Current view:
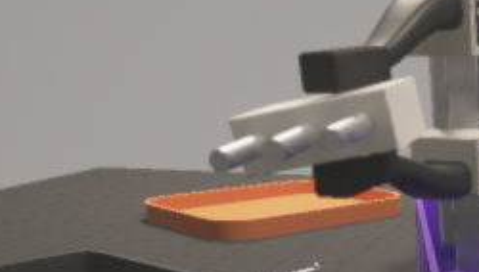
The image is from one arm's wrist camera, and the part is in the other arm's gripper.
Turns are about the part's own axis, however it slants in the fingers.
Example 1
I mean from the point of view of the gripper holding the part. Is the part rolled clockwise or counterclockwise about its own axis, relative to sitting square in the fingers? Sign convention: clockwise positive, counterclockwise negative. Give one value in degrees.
10
